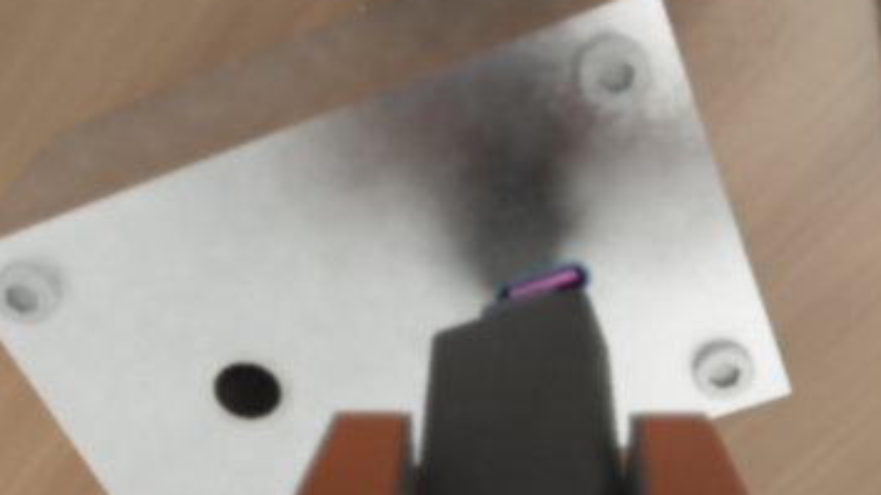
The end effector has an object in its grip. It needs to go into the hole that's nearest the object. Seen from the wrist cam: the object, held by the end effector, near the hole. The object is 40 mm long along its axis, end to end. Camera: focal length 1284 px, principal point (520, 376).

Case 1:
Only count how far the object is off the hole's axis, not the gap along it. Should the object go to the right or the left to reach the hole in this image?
The right
